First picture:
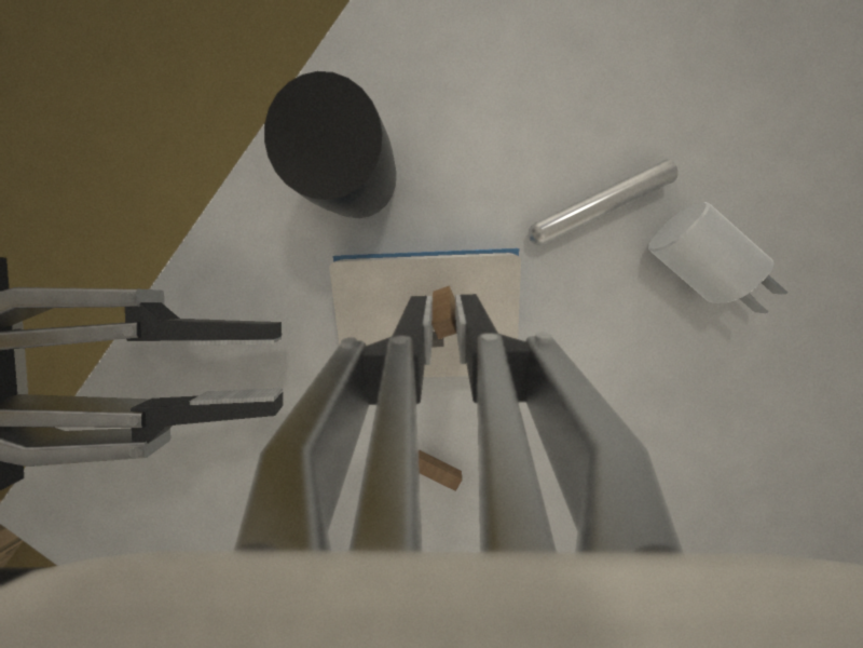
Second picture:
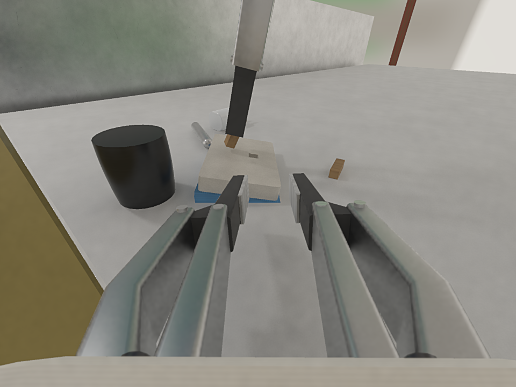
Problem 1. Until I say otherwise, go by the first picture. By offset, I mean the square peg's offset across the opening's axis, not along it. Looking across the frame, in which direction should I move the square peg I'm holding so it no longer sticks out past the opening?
To the left.

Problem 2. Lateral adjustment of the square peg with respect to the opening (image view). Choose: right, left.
Left

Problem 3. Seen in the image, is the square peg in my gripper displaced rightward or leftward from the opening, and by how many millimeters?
Rightward, 4.5 mm

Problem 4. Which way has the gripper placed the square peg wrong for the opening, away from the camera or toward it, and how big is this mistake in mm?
Toward the camera, 25.9 mm.

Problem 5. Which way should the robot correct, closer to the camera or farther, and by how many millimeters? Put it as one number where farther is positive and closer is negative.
+25.9 mm

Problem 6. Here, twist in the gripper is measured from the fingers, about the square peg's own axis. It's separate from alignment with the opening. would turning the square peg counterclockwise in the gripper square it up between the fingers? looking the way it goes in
no

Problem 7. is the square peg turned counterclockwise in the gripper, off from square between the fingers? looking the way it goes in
yes

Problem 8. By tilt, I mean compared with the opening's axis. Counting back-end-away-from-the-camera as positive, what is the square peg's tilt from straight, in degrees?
16 degrees

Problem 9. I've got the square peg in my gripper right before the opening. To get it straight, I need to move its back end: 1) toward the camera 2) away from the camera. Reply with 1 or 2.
1

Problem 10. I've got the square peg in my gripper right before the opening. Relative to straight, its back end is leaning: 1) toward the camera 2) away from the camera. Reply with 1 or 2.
2

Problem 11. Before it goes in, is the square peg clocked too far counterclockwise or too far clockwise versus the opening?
counterclockwise
